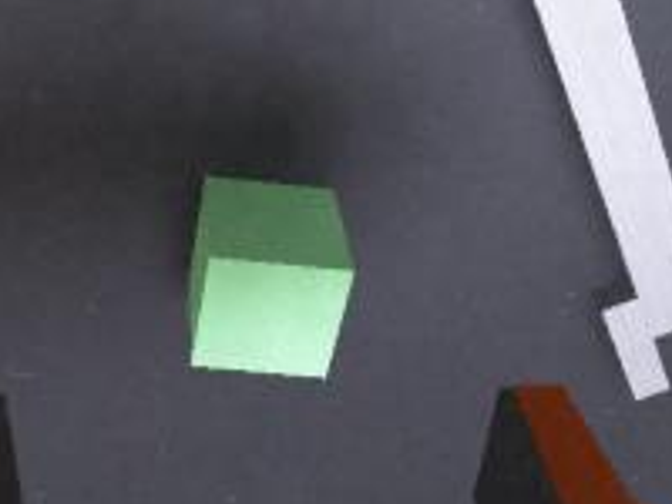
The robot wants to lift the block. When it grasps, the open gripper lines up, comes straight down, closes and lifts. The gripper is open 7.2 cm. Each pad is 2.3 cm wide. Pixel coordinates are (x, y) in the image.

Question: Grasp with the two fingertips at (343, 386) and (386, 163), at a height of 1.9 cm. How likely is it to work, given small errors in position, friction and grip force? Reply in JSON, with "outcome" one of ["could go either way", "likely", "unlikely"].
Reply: {"outcome": "could go either way"}
